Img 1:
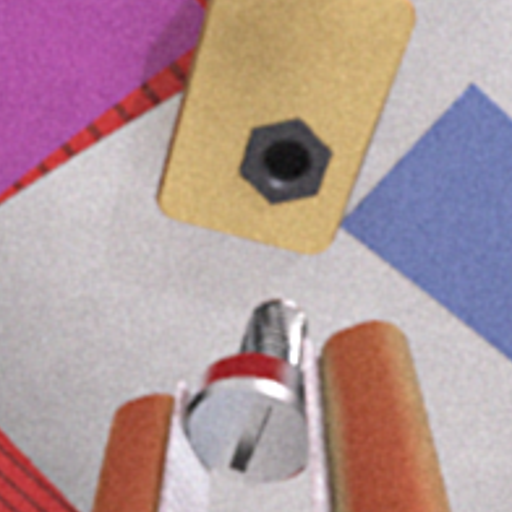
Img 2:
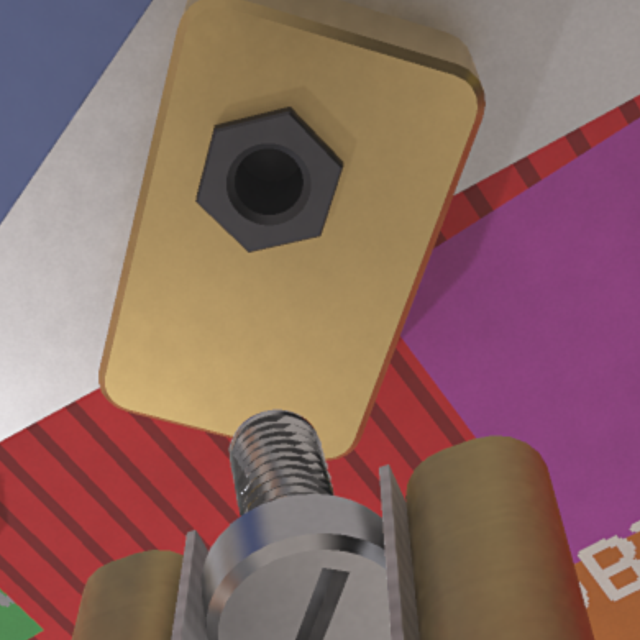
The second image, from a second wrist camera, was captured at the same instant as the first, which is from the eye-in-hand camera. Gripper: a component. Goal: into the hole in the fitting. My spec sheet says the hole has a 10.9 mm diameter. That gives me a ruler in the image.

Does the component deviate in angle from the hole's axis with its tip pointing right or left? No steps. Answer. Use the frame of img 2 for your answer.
Left

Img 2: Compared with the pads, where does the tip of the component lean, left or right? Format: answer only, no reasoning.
Left

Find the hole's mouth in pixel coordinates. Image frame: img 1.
(285, 164)

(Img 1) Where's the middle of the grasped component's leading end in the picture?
(278, 323)

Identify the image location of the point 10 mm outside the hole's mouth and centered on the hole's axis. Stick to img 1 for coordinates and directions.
(286, 178)

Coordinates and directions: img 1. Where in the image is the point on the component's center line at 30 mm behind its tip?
(249, 438)

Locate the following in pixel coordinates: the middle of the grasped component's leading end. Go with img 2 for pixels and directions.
(274, 446)

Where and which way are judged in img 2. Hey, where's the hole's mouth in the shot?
(268, 185)

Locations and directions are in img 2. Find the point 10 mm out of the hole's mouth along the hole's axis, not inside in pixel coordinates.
(266, 209)

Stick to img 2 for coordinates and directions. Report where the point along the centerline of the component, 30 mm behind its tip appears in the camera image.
(314, 626)

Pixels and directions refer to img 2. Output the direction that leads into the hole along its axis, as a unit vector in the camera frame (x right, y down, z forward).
[0.04, -0.57, 0.82]

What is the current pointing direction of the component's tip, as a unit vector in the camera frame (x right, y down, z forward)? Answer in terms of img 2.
[-0.11, -0.56, 0.82]

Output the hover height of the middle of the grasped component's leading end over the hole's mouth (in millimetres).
76 mm

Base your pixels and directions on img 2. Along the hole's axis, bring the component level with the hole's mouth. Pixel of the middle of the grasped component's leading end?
(288, 188)

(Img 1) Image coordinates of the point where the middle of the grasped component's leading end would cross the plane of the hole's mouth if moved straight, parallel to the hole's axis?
(272, 161)

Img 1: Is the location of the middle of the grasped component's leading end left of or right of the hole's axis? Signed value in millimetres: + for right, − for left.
-3
